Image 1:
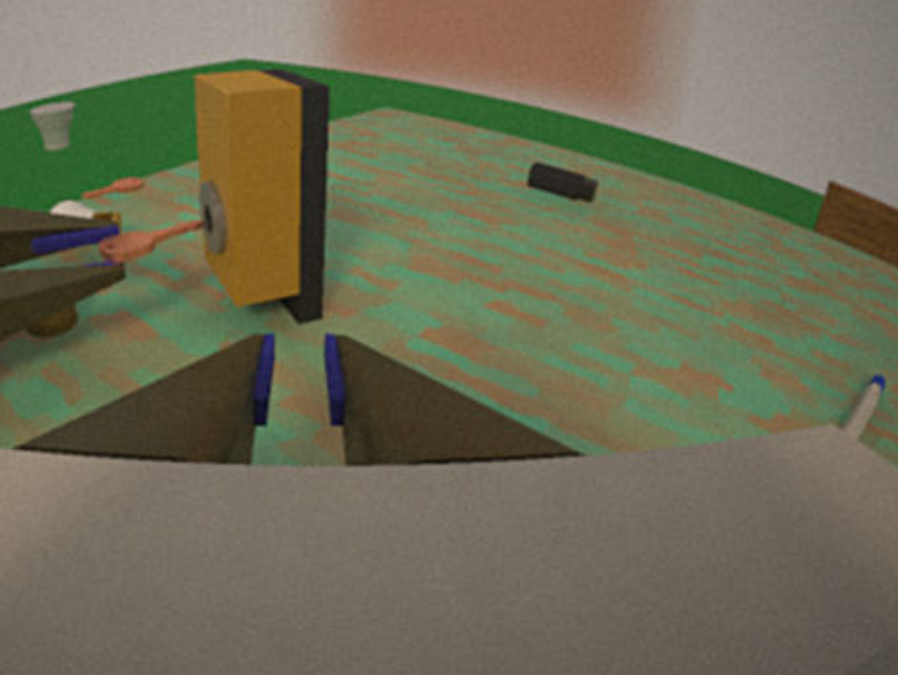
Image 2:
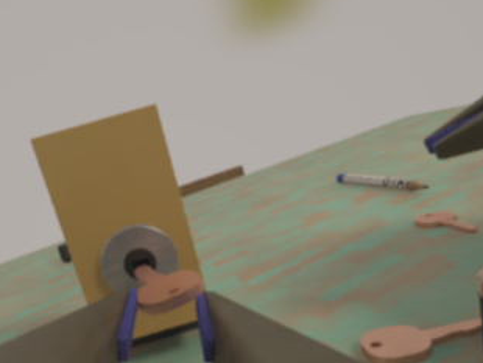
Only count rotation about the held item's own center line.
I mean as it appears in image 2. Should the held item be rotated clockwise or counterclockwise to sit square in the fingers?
clockwise
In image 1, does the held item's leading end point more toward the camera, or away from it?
away
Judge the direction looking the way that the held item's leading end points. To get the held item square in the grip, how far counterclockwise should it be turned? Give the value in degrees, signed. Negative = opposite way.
-21
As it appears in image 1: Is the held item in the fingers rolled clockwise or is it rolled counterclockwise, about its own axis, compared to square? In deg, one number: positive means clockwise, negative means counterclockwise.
-21
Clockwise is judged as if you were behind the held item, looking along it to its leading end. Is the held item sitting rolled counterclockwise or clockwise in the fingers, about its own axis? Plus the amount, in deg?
21° counterclockwise
